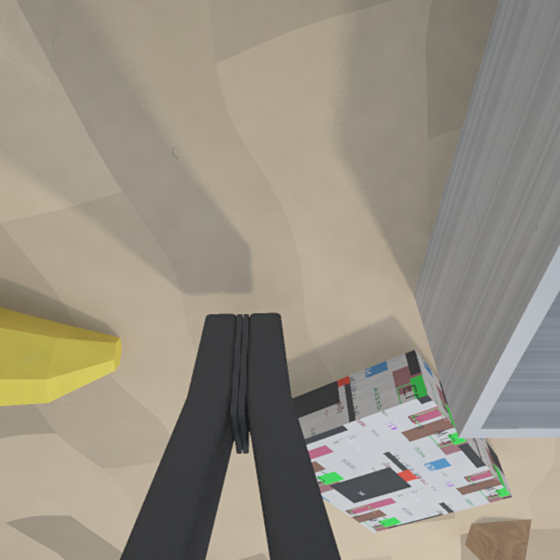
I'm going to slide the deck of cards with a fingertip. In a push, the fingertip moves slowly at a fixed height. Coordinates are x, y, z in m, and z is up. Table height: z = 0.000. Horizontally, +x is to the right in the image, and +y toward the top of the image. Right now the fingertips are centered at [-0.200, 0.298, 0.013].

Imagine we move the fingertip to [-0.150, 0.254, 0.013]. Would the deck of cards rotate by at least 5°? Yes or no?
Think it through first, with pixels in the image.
The push goes from [245, 335] to [392, 416].
In the image, it goes mostly right.
The center of mass is at [391, 455]. Projected to the push's height, it's at [393, 465].
The push's line passes above the center of mass.
Pushing right, above the center of mass, turns it clockwise.
Answer: Yes

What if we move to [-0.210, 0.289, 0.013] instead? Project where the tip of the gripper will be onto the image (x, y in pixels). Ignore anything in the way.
[212, 355]
